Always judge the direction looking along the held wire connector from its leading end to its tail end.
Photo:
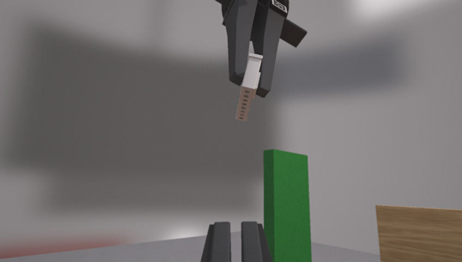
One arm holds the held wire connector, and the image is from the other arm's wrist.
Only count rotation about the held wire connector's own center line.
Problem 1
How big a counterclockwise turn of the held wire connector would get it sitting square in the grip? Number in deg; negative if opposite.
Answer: -20
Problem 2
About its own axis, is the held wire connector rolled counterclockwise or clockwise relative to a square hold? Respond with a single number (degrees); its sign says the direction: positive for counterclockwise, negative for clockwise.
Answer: 20
